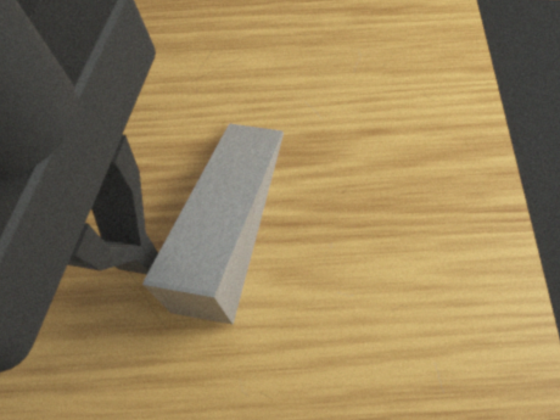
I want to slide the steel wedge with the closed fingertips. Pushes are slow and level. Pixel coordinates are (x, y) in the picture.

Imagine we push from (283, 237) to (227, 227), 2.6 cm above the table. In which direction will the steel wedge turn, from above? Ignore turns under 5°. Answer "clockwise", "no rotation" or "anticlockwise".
no rotation
